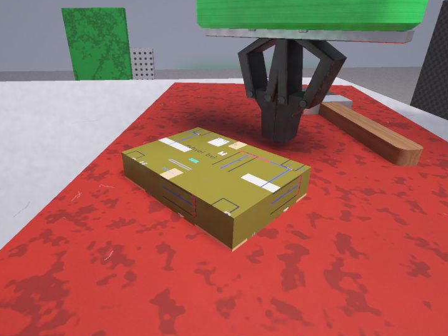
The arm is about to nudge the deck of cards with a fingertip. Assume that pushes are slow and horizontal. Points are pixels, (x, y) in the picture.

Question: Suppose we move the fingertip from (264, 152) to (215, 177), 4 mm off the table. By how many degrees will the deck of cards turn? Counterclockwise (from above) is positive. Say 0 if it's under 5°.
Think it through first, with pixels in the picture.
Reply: In the picture, it goes mostly left.
The center of mass is at (210, 172). Projected to the push's height, it's at (210, 179).
The push's line passes through the center of mass.
Pushing left, through the center of mass, slides it with almost no turn.
Answer: 0
